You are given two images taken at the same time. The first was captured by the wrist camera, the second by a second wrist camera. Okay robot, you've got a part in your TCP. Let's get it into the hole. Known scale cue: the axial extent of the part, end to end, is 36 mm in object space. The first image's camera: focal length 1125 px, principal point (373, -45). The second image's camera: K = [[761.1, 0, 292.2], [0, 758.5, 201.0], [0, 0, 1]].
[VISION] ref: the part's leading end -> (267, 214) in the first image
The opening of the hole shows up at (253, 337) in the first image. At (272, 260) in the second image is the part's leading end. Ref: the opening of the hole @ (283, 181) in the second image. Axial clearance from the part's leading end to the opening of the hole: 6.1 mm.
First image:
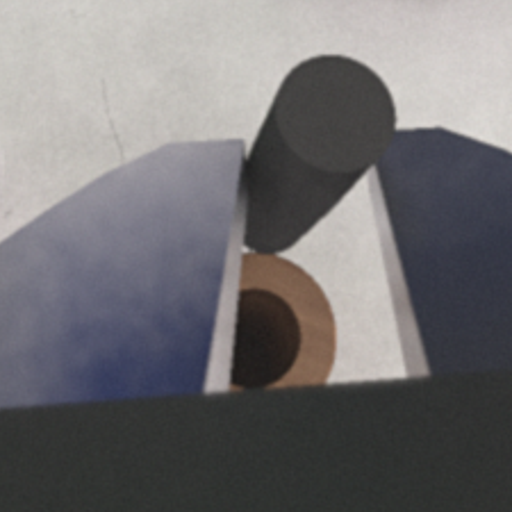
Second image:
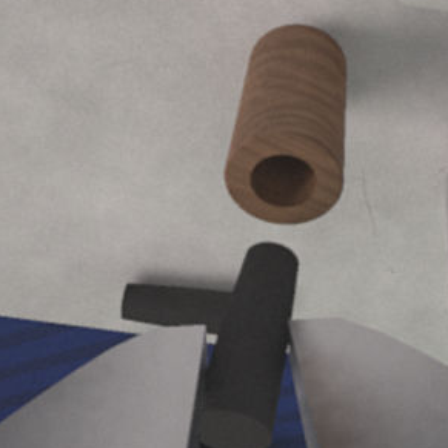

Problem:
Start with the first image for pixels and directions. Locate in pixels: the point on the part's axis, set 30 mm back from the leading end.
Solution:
(323, 131)
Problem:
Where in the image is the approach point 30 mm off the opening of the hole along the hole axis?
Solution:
(281, 297)
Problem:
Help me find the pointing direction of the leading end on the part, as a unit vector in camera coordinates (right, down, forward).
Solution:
[-0.27, 0.48, 0.83]
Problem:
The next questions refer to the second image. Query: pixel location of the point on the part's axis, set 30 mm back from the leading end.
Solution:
(238, 400)
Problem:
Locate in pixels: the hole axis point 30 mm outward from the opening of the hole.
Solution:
(268, 306)
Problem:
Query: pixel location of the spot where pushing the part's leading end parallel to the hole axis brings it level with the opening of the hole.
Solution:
(274, 238)
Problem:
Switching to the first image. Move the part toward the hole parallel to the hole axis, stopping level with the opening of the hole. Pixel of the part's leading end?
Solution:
(263, 225)
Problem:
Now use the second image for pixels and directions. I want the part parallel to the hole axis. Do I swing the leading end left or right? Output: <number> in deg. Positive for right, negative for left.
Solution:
-5
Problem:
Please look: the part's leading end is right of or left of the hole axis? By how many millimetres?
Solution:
Left, 0.3 mm
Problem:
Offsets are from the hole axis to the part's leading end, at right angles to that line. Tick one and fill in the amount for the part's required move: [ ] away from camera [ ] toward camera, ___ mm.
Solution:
Toward camera, 14.2 mm
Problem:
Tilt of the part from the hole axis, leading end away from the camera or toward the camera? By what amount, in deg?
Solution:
Toward, 4 degrees
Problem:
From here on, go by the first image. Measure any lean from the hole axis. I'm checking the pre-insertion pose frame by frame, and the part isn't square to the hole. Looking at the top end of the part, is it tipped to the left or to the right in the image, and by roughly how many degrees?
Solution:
To the right, about 5°
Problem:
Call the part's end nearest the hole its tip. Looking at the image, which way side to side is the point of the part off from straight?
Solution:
Left
